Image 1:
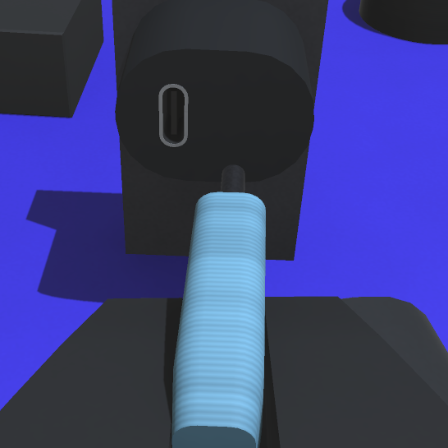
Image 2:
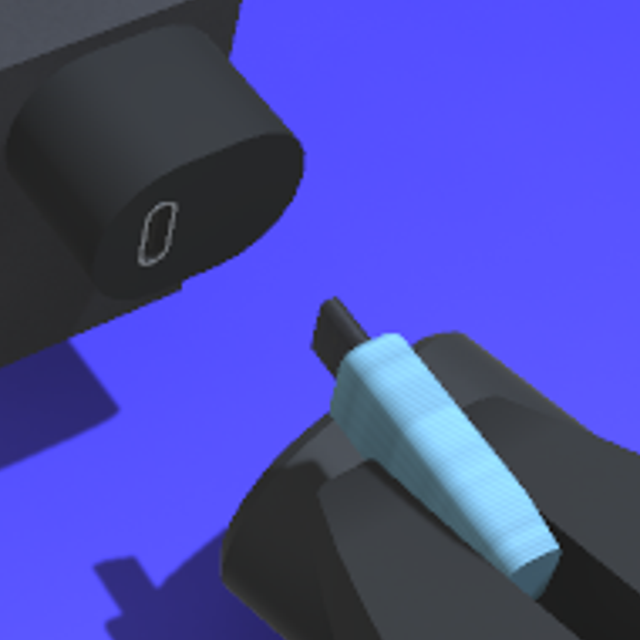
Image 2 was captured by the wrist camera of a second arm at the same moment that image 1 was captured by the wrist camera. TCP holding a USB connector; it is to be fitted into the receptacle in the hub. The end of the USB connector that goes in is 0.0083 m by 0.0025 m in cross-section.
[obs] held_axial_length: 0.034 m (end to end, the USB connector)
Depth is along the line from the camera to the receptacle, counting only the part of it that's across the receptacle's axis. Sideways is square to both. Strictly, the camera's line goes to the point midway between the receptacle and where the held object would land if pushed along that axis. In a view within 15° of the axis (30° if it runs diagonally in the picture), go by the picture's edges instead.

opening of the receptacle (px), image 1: (173, 116)
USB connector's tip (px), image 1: (233, 194)
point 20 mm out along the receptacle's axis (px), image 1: (160, 208)
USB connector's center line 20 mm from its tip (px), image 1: (224, 326)
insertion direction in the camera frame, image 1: [0.02, -0.60, 0.80]
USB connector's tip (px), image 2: (323, 321)
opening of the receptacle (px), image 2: (157, 234)
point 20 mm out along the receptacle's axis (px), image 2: (267, 371)
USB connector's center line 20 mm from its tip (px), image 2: (438, 470)
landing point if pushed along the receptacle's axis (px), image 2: (222, 201)
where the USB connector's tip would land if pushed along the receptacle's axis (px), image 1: (234, 112)

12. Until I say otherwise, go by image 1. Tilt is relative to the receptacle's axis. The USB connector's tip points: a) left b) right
b

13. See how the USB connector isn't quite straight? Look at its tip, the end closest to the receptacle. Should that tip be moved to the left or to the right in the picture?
Left

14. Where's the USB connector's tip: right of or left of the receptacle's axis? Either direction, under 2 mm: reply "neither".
right

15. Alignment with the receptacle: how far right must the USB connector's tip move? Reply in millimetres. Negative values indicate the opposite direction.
-8

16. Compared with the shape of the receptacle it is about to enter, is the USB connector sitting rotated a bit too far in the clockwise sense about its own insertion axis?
No

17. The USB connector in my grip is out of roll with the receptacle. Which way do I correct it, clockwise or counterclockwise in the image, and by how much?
Clockwise, by 3°.

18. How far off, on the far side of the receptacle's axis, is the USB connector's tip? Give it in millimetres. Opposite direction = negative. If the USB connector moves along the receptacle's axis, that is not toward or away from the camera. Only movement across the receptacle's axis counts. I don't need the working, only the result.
-1

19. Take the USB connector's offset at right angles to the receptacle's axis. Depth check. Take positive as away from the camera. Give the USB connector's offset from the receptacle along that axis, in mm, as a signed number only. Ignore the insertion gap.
-1

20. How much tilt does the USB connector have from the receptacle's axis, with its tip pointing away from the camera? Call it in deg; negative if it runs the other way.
0

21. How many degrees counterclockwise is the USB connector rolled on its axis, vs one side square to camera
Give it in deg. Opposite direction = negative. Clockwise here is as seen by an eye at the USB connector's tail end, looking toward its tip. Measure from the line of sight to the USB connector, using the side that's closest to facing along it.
3

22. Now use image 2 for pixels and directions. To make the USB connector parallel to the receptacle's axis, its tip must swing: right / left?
left
